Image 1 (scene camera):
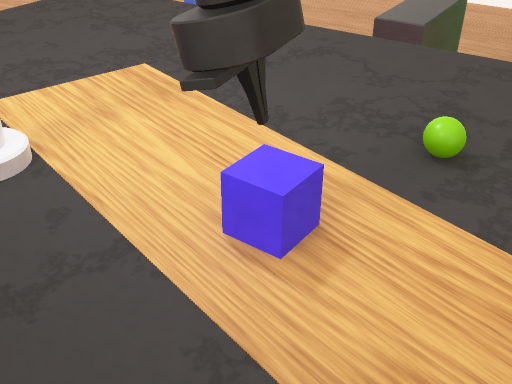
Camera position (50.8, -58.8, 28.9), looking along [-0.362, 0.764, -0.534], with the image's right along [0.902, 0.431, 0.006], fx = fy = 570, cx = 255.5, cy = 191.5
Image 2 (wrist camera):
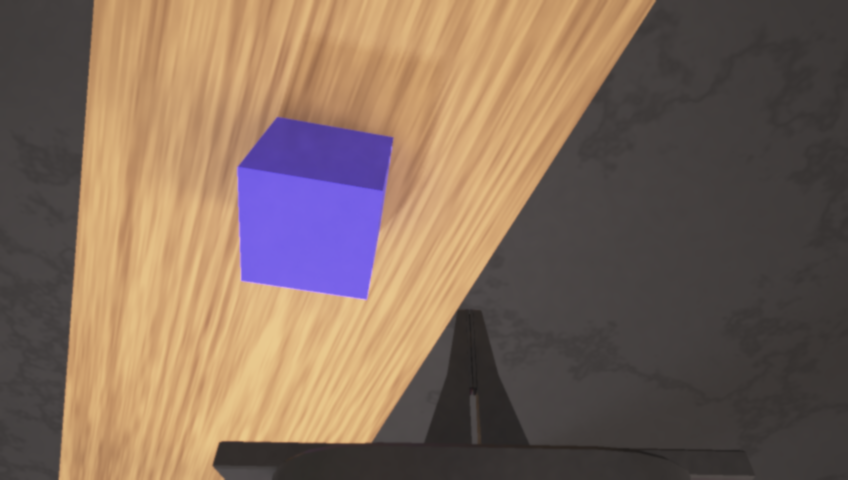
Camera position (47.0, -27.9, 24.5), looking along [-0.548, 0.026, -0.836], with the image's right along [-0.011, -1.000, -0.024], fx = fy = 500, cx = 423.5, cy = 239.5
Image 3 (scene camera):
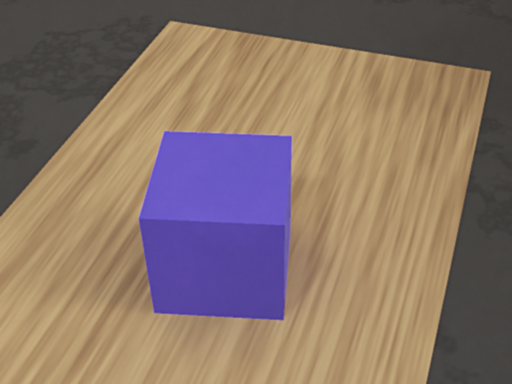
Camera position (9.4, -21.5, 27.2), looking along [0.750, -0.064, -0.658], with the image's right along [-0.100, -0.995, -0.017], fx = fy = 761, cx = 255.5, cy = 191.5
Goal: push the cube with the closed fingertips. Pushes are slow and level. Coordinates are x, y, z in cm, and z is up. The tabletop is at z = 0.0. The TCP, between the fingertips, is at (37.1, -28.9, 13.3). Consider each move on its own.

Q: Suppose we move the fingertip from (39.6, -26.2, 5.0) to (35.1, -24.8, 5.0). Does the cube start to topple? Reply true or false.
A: false

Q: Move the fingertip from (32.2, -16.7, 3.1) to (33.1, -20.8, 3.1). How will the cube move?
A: It slides, and turns counterclockwise by about 15° (seen from above).

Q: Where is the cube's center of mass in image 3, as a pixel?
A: (223, 224)

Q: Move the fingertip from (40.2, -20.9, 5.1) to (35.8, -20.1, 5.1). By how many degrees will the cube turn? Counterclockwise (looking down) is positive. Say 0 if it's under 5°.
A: 29

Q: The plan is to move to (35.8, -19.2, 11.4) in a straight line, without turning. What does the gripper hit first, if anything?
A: Nothing

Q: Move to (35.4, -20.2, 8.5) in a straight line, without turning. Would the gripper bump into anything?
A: No.
